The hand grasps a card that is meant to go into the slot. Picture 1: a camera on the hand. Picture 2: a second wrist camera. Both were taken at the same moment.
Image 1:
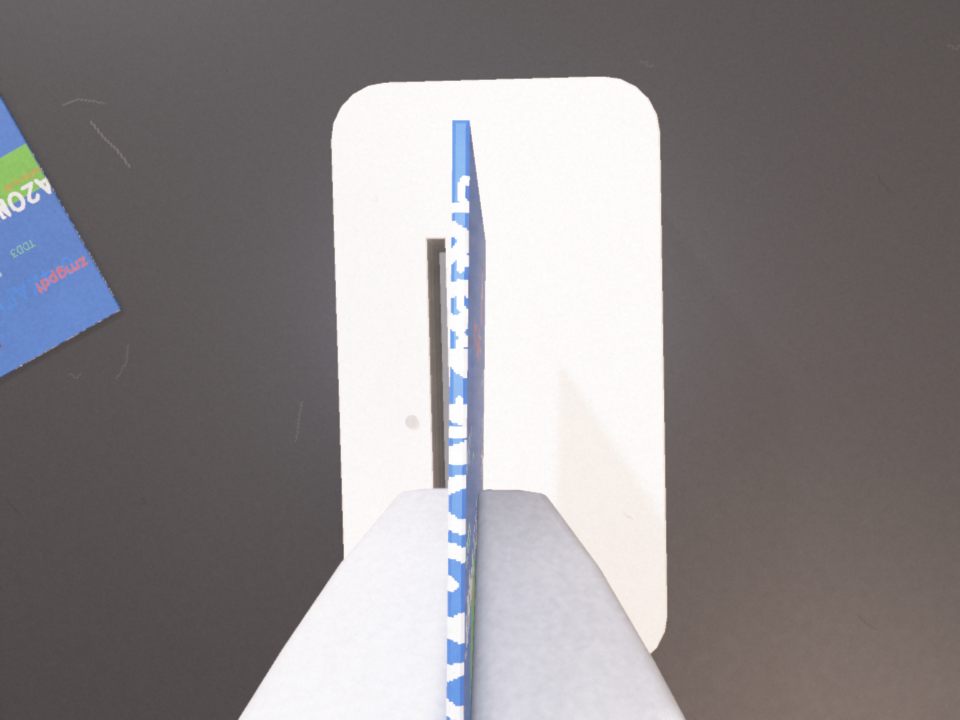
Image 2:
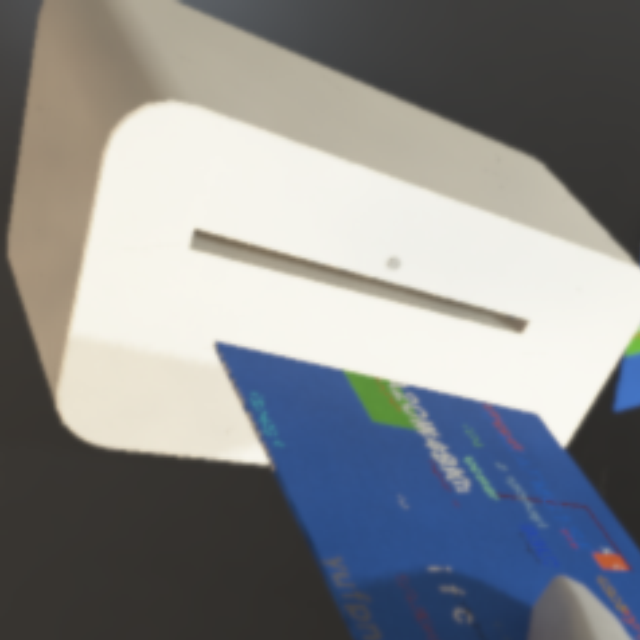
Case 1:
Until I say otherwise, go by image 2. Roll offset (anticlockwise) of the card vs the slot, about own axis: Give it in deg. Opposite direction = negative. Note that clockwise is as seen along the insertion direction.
-2

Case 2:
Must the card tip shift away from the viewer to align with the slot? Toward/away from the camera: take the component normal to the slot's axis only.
No

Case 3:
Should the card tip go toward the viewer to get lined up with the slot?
Yes
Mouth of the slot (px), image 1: [440, 420]
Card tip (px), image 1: [480, 437]
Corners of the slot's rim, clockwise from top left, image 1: [426, 238], [445, 238], [454, 599], [436, 600]
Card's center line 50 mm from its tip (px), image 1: [472, 507]
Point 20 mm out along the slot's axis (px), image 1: [432, 436]
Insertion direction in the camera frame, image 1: [0.02, -0.05, 1.00]
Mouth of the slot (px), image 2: [382, 290]
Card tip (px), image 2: [398, 383]
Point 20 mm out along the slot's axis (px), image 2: [436, 370]
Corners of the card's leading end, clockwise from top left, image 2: [225, 341], [531, 410], [528, 415], [222, 347]
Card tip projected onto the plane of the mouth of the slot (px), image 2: [361, 326]
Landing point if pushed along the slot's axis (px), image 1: [482, 425]
